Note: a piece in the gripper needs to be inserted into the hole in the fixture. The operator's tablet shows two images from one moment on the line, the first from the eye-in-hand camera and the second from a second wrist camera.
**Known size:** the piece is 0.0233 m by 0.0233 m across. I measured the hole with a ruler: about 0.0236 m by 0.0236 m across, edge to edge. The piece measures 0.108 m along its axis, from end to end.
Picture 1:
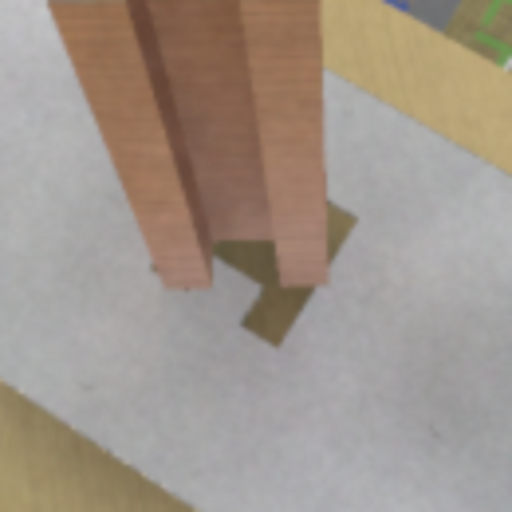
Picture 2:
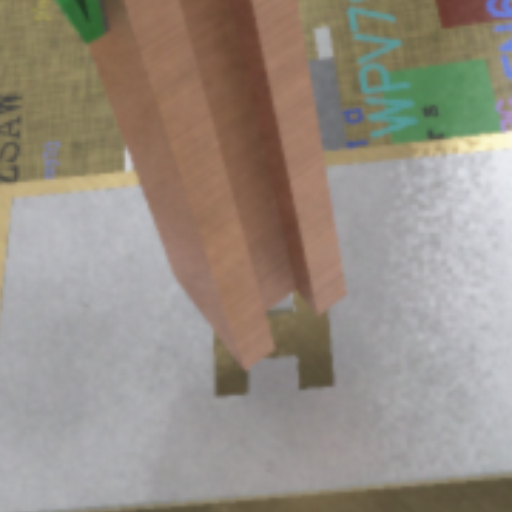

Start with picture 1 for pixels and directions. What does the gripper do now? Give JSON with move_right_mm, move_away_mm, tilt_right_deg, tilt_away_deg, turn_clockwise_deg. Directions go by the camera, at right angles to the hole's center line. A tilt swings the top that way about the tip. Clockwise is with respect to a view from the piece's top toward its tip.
{"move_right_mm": 0.1, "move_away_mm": -0.1, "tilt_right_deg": 0, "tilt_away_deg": 1, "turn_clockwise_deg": 33}

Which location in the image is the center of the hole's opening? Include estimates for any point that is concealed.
(254, 243)

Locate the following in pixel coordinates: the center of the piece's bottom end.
(246, 207)

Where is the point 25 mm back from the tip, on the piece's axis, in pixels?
(236, 155)

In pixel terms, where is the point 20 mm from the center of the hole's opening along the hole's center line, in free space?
(247, 207)

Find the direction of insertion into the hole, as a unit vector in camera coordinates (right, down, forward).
[0.02, 0.44, 0.90]

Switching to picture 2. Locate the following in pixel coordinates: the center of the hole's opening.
(270, 333)

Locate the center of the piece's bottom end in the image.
(259, 286)

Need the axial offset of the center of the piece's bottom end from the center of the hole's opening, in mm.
19.8

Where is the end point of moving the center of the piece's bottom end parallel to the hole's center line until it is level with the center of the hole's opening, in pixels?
(271, 333)

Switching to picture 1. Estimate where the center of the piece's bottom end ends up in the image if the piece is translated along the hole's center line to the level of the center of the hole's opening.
(253, 242)
